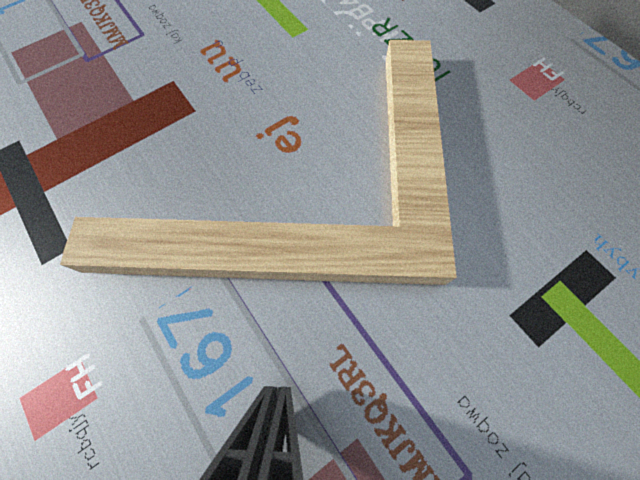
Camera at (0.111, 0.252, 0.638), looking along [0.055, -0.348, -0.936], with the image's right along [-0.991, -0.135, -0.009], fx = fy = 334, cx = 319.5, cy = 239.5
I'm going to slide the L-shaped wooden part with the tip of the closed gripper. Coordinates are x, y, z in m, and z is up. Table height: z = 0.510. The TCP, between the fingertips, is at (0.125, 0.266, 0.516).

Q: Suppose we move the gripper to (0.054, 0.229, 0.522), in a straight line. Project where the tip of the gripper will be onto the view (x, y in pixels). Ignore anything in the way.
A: (499, 320)

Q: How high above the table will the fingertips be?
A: 0.012 m

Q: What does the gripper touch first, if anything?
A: Nothing

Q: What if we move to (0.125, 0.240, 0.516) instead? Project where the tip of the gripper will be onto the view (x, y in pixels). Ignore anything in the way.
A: (290, 324)

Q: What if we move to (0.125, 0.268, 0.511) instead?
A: (277, 411)
